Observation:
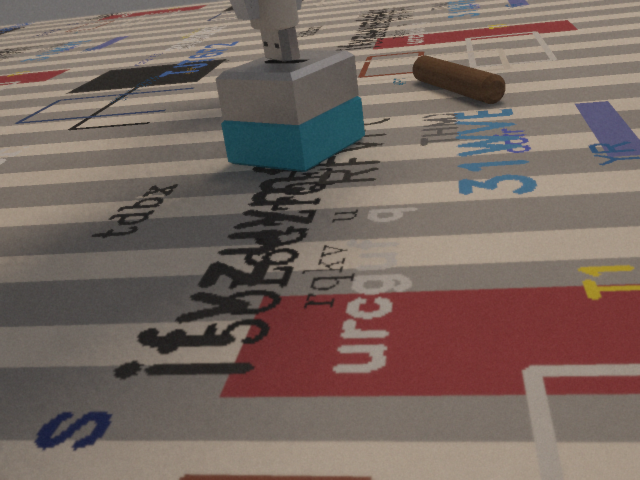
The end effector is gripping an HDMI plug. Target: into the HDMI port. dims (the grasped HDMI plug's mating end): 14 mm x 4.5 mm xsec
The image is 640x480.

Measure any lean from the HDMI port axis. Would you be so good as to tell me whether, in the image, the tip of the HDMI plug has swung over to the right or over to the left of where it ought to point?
It has swung 2° over to the right.
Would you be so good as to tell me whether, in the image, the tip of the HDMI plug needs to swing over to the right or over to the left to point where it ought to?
It needs to swing 2° over to the left.
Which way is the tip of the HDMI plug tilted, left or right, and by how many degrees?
Right, 2 degrees
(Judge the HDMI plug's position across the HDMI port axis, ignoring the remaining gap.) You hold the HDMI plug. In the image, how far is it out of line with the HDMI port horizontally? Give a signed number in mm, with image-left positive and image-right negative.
+0.9 mm
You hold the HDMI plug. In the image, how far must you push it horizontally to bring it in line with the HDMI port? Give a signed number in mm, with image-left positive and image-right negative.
-0.9 mm
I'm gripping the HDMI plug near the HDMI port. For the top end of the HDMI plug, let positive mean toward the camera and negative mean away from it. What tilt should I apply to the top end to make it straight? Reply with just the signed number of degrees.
-2
